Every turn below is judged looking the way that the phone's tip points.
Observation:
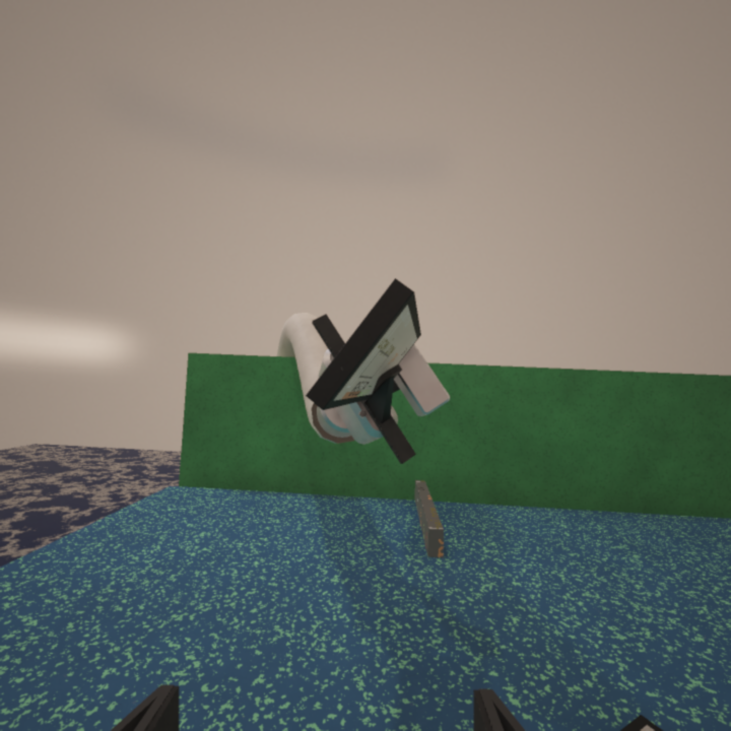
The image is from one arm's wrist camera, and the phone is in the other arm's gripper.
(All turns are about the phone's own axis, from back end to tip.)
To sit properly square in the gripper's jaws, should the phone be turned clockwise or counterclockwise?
Counterclockwise
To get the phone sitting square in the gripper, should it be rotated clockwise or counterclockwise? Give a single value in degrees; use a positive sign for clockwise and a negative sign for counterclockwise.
-19
